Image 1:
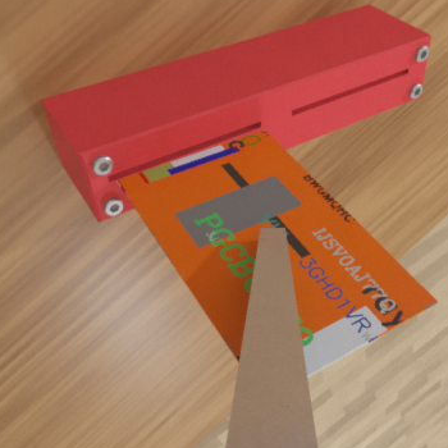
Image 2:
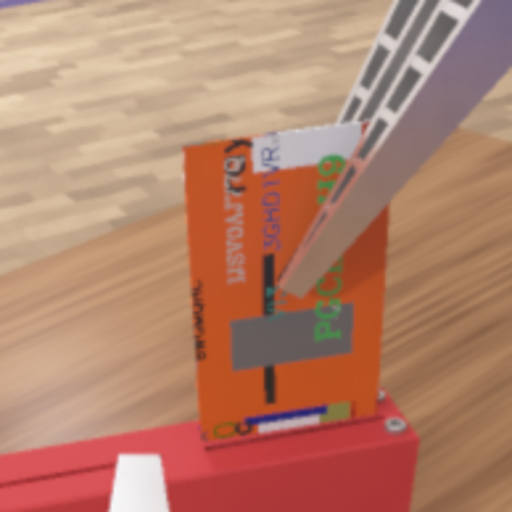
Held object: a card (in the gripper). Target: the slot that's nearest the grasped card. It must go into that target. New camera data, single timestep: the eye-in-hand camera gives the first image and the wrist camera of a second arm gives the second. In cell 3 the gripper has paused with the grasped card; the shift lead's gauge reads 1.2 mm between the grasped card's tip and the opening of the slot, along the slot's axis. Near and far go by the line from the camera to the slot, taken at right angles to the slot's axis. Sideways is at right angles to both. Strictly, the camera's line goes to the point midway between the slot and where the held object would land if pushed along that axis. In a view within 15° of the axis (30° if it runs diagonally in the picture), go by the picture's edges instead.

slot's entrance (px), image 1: [189, 150]
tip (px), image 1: [195, 154]
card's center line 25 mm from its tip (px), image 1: [233, 199]
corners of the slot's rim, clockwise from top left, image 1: [107, 176], [260, 121], [260, 127], [109, 182]
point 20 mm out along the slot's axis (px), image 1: [218, 181]
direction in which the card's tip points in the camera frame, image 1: [-0.54, -0.62, 0.56]
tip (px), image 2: [289, 427]
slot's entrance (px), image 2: [295, 432]
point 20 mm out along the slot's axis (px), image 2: [297, 376]
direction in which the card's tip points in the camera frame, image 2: [0.09, 0.82, 0.56]
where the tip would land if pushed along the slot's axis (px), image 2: [289, 430]
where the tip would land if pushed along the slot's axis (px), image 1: [193, 152]

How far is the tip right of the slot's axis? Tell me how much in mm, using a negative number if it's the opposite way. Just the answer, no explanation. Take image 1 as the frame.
0.5

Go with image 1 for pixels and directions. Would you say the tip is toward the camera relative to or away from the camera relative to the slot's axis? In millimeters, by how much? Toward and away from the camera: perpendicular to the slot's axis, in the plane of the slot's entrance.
2.0 mm away

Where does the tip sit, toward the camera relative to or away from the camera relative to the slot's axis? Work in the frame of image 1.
away

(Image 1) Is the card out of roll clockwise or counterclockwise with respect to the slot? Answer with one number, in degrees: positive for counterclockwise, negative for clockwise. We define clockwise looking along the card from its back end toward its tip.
-1

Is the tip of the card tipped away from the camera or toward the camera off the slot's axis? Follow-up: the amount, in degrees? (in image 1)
4° toward

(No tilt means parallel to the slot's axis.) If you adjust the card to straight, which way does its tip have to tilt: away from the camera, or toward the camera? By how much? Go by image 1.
Away from the camera, 4 degrees

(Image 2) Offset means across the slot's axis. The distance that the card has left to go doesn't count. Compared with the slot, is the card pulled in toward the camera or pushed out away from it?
Pushed out

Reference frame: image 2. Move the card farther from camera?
No
